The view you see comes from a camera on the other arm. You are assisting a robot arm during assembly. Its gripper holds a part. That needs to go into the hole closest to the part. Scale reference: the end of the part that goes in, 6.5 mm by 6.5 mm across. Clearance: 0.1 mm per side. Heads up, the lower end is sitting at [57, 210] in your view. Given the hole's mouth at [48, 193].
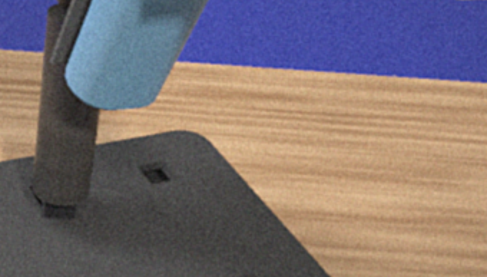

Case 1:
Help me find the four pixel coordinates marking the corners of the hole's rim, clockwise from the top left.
[28, 186], [56, 181], [69, 200], [40, 206]

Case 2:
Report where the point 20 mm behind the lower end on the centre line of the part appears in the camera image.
[68, 120]

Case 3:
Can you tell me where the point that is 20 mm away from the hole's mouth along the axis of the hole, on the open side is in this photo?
[63, 116]

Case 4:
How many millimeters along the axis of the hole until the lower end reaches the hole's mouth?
1.1 mm

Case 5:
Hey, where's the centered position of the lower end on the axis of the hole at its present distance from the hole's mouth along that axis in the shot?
[49, 189]

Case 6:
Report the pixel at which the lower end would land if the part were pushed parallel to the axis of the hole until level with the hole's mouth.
[57, 214]

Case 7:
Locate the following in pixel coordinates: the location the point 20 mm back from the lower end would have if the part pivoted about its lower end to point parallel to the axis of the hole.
[74, 132]

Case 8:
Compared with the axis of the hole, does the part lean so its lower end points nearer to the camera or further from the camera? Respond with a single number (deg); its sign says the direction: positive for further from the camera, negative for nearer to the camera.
-12

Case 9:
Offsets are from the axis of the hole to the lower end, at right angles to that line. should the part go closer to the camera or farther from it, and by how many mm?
farther from the camera, 6.2 mm

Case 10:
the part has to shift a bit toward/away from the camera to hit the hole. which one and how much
away, 6.2 mm

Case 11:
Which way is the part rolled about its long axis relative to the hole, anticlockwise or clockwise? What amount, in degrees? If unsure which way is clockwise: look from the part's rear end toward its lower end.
clockwise, 21°

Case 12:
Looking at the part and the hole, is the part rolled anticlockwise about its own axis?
no

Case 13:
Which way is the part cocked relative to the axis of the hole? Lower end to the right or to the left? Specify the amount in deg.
right, 5°

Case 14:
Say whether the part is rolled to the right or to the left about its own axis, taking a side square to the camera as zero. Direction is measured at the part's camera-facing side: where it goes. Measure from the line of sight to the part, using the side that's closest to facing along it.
right
